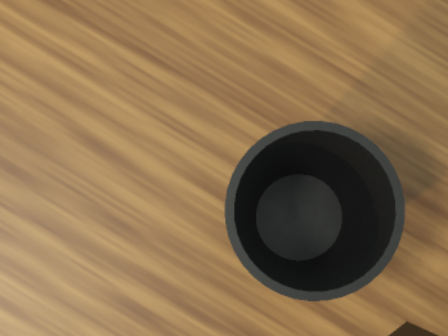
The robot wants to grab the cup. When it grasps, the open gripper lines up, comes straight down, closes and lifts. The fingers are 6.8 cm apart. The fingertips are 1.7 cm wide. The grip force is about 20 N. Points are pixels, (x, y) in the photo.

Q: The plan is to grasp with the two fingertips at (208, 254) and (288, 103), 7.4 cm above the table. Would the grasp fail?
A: Yes
